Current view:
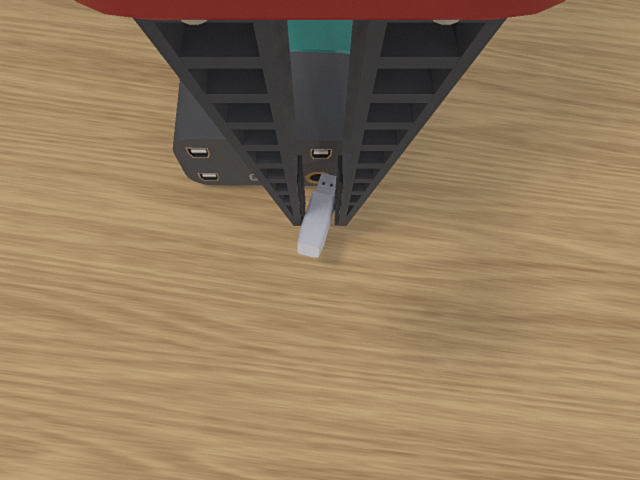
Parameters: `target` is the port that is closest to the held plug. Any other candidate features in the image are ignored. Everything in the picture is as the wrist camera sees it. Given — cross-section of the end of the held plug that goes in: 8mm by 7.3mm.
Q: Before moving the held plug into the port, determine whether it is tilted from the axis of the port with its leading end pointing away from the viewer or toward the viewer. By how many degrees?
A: 13.4 deg away

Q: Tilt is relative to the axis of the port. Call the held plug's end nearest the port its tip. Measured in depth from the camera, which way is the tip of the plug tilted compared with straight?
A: Away from the camera

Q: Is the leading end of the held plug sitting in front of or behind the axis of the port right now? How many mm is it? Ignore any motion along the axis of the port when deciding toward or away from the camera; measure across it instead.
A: 3.4 mm behind

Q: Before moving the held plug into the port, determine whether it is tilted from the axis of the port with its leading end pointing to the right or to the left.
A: Right

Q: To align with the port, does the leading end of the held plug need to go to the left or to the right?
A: Left

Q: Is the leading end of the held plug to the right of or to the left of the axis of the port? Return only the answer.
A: Right

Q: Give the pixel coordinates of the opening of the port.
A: [320, 154]

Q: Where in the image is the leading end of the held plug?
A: [330, 179]

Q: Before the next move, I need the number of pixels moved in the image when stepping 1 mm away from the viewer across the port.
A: 1.1

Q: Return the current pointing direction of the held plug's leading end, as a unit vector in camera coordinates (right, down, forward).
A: [0.25, -0.83, 0.50]

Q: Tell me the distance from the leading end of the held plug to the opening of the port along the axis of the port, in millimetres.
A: 11.2

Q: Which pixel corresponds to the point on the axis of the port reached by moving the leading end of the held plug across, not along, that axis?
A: [321, 176]

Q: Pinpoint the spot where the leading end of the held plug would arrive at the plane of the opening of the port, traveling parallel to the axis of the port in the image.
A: [329, 157]
